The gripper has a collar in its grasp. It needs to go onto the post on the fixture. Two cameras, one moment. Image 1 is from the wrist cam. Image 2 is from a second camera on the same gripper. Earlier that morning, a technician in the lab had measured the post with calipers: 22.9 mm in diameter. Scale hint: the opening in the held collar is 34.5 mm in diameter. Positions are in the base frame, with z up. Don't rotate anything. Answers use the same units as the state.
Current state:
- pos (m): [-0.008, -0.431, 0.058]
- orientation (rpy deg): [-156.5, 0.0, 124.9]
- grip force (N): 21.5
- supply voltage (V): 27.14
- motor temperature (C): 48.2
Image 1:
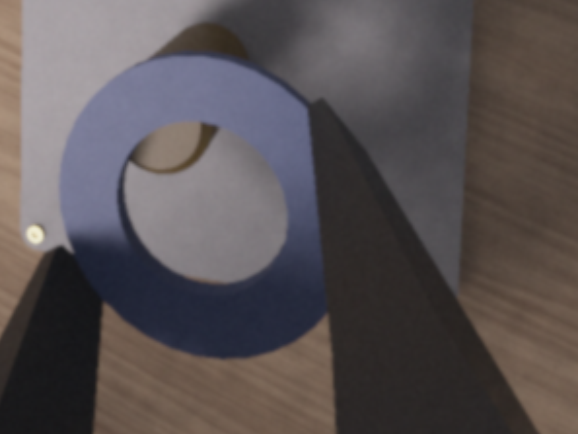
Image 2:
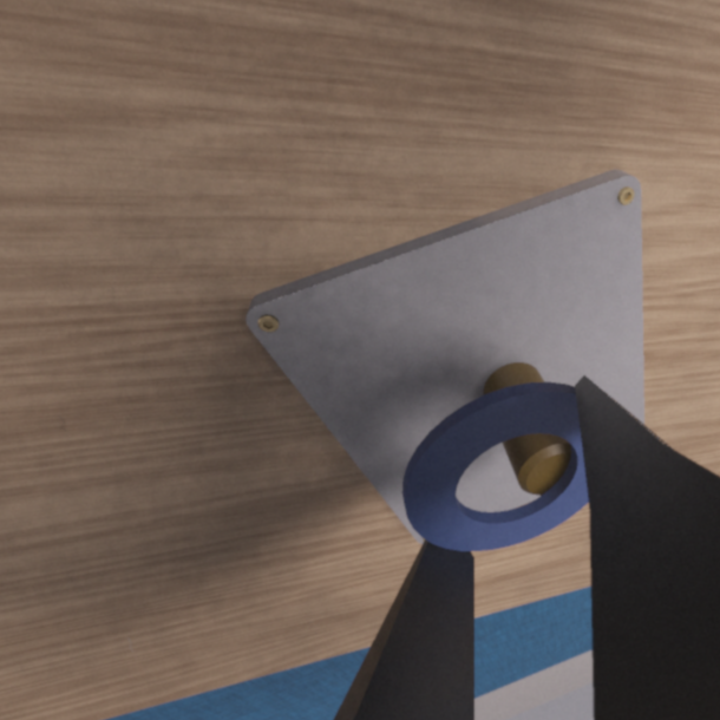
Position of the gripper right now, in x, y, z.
[-0.008, -0.431, 0.058]
